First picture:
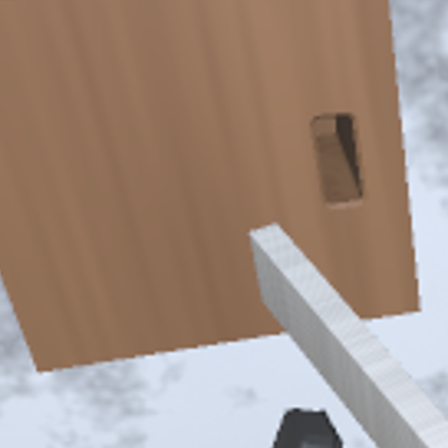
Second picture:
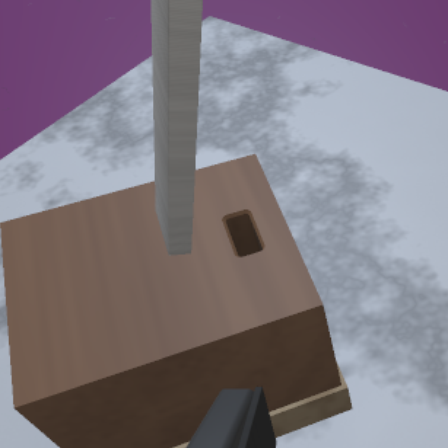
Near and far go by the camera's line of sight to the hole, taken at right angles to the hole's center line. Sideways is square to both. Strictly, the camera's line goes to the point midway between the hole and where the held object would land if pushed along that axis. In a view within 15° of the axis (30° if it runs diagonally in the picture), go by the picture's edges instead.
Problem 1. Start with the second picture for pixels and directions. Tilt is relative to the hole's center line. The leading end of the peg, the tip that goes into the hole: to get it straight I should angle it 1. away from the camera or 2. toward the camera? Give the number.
2
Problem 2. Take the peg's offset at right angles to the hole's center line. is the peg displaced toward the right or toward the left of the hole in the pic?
toward the left
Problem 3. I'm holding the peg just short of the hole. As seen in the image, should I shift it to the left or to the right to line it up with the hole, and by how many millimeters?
To the right, 12 mm
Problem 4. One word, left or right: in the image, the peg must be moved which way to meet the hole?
right
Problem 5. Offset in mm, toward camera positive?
7 mm
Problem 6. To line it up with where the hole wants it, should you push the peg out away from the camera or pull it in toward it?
Push out
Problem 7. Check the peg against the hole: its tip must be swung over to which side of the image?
Right
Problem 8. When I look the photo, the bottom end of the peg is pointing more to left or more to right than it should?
left
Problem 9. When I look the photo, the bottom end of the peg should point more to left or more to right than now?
right
